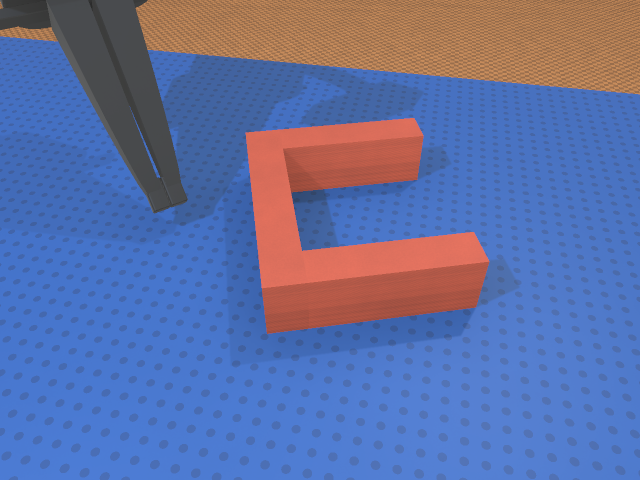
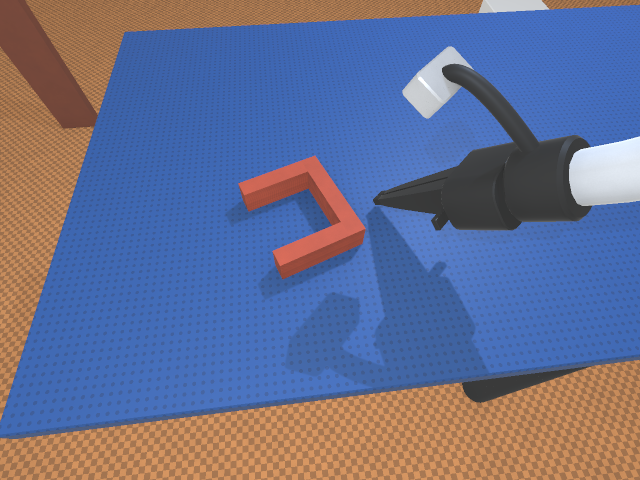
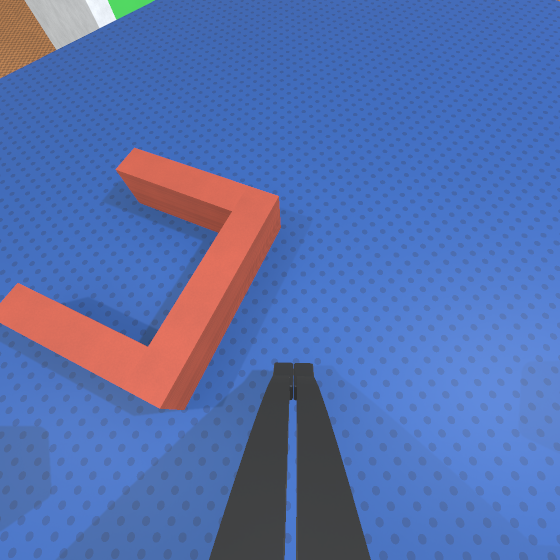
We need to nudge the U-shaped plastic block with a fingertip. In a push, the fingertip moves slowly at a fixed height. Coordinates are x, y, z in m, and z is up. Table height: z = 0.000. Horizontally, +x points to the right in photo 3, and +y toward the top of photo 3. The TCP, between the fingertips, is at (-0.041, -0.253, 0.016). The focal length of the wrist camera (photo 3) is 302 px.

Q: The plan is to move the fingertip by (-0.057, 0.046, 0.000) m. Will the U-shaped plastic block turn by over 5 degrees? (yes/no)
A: no

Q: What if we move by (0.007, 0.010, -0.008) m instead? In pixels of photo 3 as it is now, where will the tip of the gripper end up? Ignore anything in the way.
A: (305, 352)

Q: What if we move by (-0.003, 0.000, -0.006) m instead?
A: (287, 370)

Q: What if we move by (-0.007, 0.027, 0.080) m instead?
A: (271, 249)
